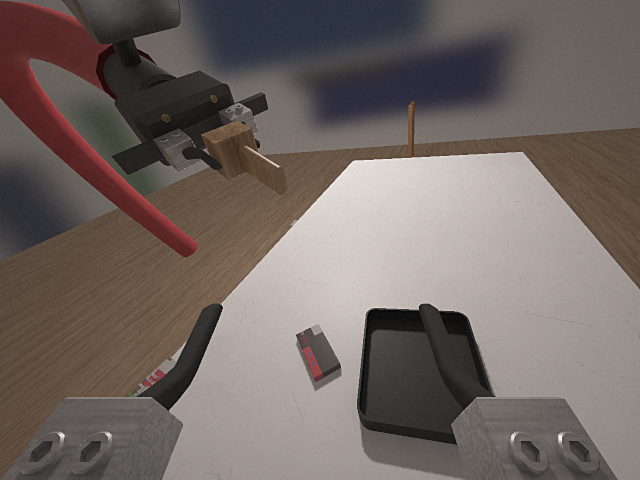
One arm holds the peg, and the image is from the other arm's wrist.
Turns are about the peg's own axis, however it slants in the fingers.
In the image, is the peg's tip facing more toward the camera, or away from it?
Toward
